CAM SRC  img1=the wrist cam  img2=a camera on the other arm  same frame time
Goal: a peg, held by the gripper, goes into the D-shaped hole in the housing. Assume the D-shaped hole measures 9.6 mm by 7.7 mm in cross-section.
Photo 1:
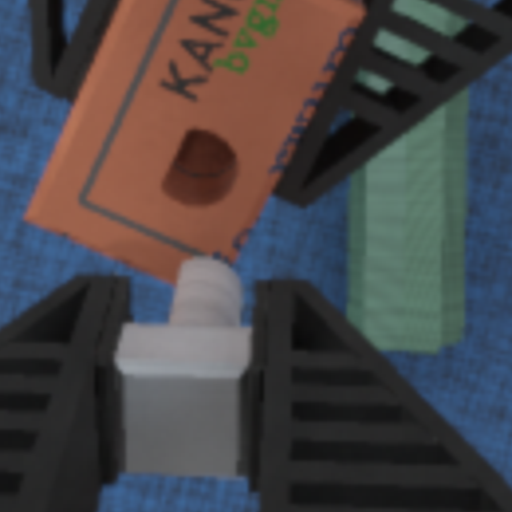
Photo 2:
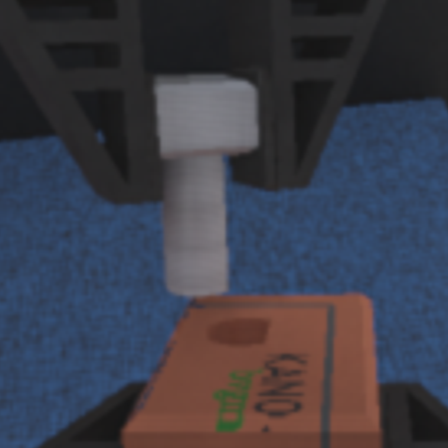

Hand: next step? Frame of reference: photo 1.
Twist the peg 25° clockwise, as seen from its rear end. Shift the peg 3.6 mm to the left and 14.5 mm toward the viewer. Then push it straight in.
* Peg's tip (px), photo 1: [203, 292]
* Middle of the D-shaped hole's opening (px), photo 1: [196, 168]
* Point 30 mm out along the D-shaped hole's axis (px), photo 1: [167, 289]
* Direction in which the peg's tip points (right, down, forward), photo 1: [0.04, -0.33, 0.94]
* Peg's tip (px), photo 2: [200, 286]
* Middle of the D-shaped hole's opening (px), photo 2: [244, 331]
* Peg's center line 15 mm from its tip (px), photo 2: [195, 175]
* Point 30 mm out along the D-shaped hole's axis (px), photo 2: [235, 79]
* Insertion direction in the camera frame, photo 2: [0.01, 0.96, 0.26]
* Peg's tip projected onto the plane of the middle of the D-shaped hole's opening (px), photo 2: [201, 297]
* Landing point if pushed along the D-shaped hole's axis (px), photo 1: [204, 286]

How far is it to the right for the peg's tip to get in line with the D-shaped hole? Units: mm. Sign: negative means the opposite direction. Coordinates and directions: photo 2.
5.2
